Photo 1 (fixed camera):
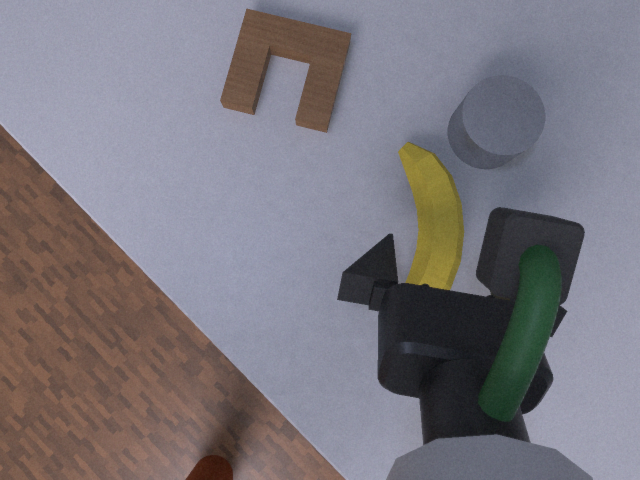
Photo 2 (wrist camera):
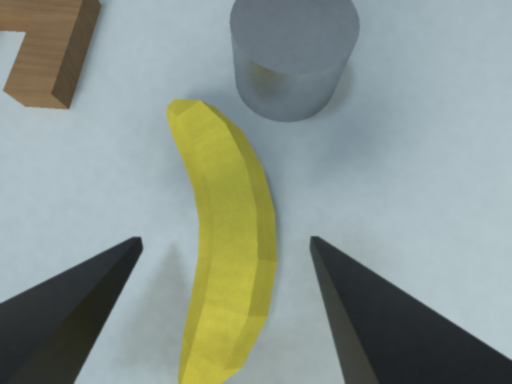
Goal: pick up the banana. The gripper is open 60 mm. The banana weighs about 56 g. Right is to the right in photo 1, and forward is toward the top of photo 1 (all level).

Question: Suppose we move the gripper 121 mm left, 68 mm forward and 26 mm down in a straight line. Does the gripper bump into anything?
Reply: Yes.
